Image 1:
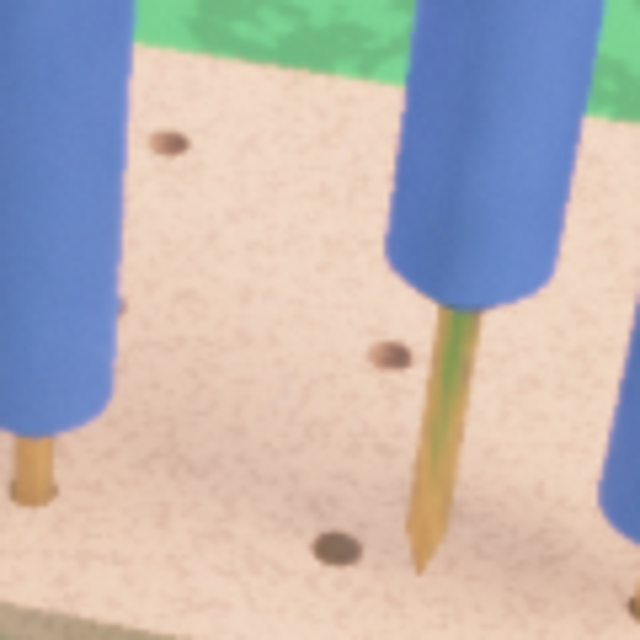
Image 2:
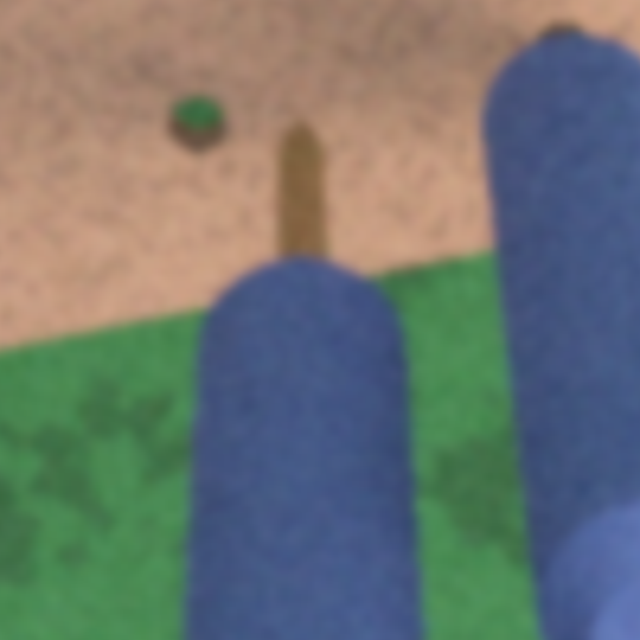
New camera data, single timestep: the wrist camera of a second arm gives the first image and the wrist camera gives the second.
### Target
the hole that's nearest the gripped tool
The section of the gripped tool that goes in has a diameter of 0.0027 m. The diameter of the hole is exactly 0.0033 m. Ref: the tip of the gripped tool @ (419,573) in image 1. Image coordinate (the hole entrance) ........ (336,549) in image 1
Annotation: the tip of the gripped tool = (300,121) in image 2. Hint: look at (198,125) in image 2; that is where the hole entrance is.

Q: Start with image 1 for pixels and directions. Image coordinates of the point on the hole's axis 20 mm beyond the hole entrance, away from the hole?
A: (369,301)
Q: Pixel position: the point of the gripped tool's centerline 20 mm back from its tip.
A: (459,324)
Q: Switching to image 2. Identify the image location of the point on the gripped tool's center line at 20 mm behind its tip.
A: (301,300)
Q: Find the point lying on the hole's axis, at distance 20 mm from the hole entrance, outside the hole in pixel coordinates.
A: (187,304)
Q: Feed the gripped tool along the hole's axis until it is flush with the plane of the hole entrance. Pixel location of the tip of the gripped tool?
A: (300,120)
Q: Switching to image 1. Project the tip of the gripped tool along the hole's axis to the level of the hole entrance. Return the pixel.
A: (419,575)
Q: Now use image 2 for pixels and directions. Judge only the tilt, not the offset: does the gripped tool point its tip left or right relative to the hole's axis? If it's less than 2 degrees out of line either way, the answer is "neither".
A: neither
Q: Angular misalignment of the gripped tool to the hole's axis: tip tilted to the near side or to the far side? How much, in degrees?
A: 0 degrees
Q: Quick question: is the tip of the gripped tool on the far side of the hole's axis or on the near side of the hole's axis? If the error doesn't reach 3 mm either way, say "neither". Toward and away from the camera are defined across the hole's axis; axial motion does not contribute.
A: neither
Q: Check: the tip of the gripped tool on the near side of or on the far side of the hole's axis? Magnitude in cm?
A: 0.05 cm to the near side
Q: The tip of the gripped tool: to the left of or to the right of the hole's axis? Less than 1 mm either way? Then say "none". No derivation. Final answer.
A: right
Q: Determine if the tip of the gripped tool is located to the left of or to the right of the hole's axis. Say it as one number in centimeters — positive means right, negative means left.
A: 0.55
